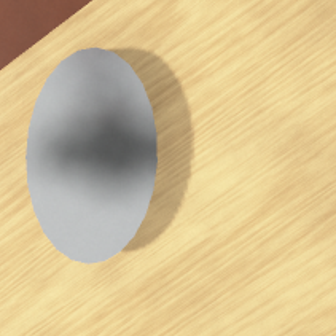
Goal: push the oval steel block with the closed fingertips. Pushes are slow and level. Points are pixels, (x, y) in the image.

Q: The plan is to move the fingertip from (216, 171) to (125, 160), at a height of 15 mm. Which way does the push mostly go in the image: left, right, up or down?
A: left

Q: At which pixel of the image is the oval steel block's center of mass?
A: (92, 156)

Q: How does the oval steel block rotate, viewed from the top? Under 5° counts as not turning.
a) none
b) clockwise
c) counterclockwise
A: a
